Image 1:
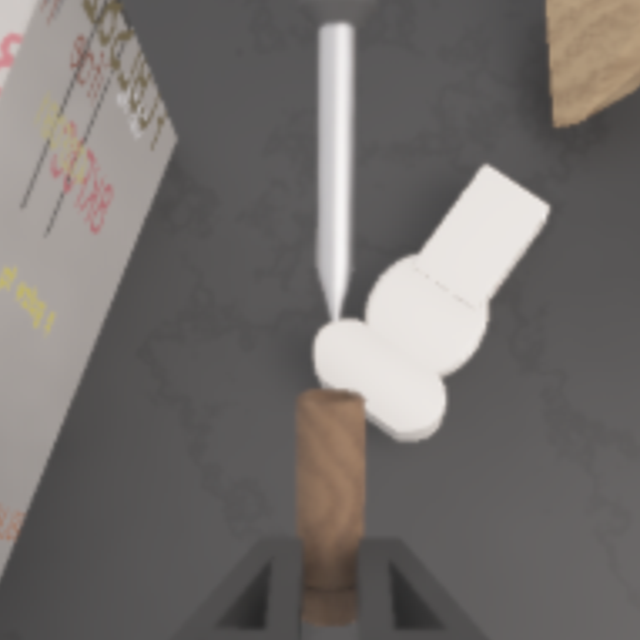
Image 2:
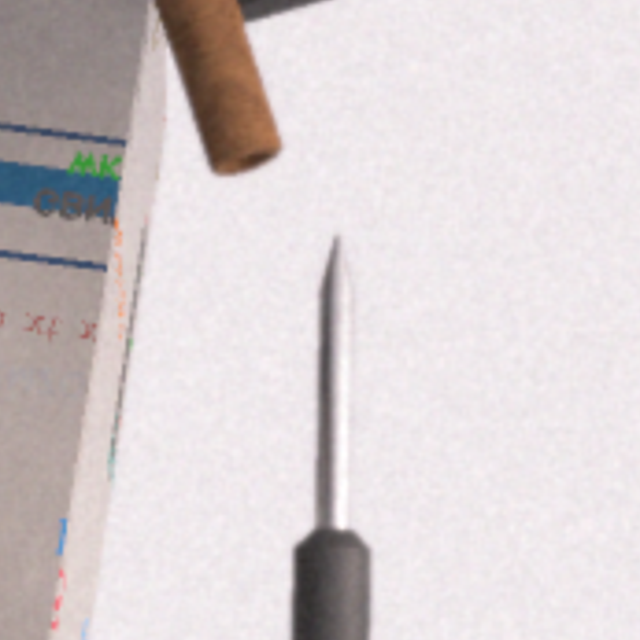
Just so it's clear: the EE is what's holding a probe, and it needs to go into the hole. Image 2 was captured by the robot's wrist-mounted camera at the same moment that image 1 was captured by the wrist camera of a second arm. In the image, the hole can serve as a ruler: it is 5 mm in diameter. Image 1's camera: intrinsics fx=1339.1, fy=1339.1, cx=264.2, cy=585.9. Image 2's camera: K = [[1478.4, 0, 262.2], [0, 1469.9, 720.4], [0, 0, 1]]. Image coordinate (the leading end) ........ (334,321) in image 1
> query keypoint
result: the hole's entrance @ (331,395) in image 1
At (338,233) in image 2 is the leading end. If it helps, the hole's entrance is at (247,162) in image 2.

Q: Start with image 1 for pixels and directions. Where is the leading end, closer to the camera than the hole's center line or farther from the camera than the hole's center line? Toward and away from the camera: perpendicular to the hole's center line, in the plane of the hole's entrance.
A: Closer

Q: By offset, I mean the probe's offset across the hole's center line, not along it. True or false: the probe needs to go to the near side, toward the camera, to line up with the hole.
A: False

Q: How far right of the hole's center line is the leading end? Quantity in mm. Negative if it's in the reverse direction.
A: 0.4

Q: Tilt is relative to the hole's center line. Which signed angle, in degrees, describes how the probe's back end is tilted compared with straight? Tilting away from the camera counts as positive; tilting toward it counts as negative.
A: +19°

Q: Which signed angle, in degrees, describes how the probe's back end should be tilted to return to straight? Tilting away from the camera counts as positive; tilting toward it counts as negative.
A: -19°

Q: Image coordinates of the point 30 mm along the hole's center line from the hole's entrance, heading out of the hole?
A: (332,110)

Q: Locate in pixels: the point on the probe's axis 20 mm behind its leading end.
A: (336,126)

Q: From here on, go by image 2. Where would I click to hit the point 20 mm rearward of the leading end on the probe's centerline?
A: (334,434)

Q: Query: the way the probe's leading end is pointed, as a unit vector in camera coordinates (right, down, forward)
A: [0.01, -1.00, -0.09]

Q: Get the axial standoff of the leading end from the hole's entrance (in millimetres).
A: 9.6

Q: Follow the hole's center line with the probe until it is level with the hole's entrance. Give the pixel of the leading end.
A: (308,140)

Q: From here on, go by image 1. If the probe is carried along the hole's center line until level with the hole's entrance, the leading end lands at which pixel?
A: (334,410)
